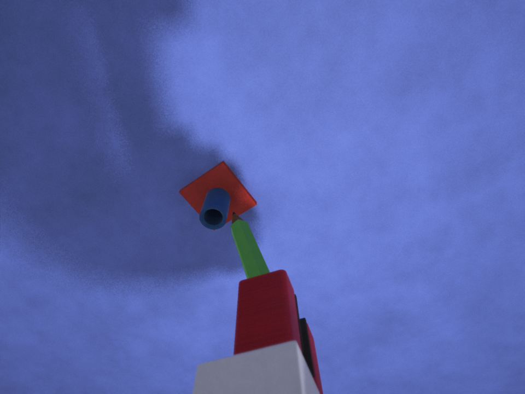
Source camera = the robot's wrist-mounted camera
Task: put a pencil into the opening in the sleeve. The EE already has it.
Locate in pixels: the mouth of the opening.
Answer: (212, 218)
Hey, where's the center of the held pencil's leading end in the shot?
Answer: (233, 212)
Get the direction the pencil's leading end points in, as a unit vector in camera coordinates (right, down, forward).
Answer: [-0.24, -0.38, 0.89]
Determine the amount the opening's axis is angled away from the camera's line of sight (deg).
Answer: 33
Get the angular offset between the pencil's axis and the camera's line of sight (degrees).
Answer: 27
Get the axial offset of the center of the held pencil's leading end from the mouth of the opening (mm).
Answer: 4
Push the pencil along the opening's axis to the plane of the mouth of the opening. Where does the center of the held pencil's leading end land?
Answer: (234, 209)
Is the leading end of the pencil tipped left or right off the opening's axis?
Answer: Left
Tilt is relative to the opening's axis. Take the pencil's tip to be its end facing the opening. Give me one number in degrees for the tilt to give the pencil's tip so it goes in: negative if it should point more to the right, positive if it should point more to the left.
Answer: -13°
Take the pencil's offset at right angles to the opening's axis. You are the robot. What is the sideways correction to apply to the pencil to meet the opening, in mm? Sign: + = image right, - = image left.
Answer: -12 mm
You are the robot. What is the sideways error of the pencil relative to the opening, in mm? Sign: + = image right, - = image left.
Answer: +12 mm
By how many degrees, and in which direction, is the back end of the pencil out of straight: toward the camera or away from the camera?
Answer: 9°, toward the camera
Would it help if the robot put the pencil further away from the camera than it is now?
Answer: Yes
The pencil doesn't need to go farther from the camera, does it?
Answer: Yes, it does.
